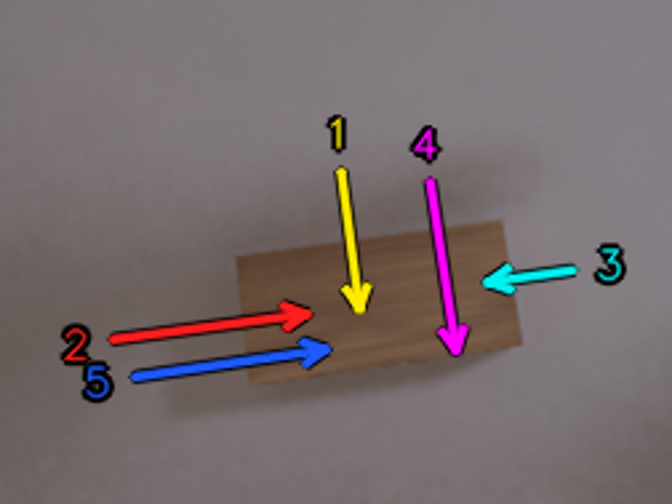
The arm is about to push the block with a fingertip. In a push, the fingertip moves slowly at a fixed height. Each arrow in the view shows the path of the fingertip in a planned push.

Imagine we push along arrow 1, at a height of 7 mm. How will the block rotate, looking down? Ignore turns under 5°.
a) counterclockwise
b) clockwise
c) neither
a
